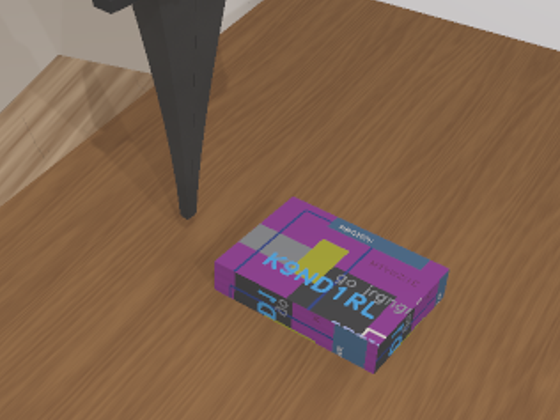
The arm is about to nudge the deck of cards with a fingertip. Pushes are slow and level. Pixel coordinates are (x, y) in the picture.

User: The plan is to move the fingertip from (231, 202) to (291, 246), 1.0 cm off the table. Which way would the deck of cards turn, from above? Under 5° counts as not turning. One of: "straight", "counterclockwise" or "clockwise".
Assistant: straight
